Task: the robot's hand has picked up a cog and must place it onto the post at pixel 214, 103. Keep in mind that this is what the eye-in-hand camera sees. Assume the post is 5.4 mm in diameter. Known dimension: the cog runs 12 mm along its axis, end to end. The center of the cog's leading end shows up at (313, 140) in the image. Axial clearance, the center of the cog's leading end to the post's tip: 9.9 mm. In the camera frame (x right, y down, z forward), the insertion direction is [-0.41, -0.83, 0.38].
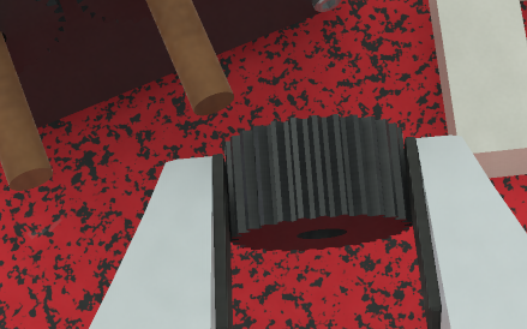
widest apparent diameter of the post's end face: 43 px
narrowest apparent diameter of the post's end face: 18 px
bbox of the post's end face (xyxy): [193, 92, 234, 115]
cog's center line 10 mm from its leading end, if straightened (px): (347, 211)
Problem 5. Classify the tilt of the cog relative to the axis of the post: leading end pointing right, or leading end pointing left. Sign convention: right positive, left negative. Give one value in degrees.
+19
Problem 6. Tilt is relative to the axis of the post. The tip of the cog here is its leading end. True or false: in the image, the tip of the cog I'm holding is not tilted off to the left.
True
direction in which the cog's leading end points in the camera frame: [-0.09, -0.95, 0.30]
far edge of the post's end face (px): (218, 111)
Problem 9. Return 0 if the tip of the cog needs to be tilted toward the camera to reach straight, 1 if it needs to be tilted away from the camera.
1
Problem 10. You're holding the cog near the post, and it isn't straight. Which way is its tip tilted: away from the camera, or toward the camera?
toward
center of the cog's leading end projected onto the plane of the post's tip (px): (282, 73)
